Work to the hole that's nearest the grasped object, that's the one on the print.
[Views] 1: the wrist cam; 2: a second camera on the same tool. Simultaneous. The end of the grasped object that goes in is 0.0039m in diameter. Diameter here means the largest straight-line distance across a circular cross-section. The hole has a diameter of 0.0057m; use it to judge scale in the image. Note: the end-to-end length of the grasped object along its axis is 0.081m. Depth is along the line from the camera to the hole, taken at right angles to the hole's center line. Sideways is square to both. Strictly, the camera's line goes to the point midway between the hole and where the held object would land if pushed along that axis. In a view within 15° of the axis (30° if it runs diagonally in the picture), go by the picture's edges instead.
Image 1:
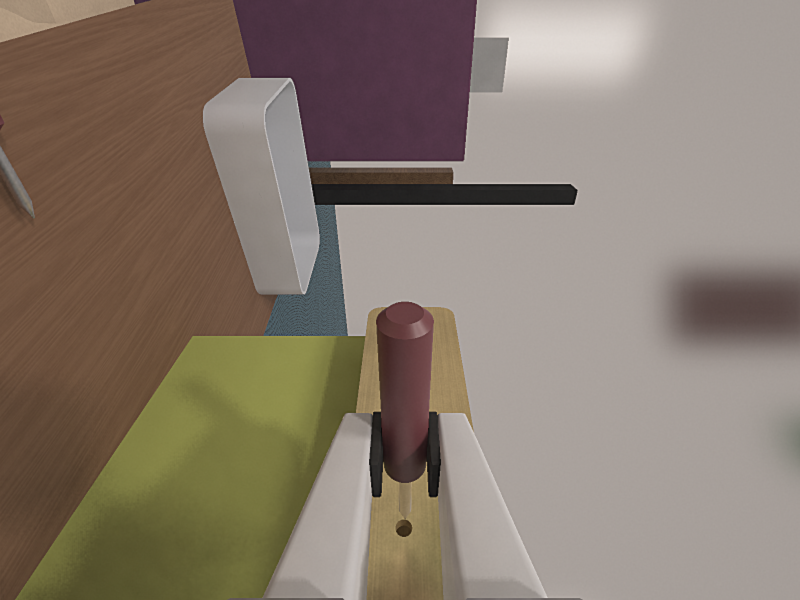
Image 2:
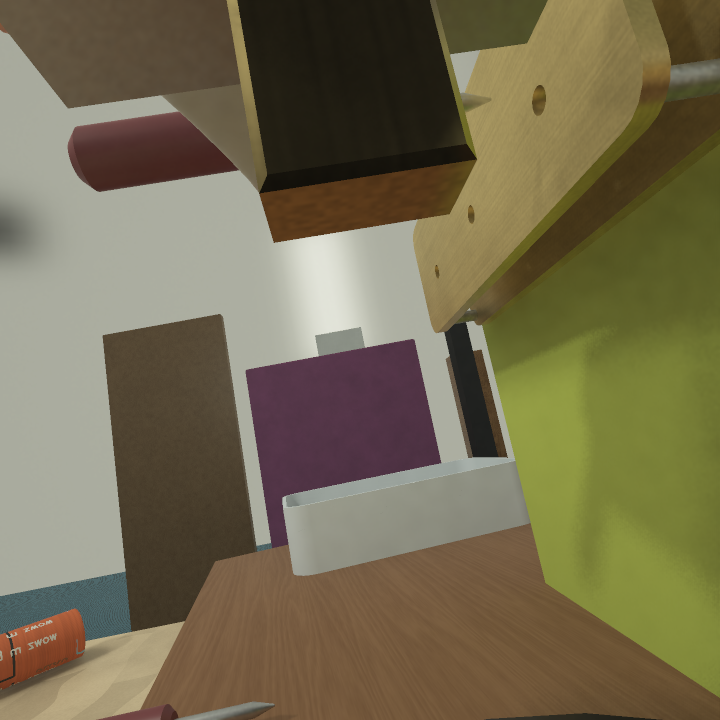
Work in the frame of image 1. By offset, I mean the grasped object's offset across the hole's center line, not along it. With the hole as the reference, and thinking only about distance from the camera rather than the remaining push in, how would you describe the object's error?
Closer to the camera than the target

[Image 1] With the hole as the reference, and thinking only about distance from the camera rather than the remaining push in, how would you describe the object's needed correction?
Further from the camera
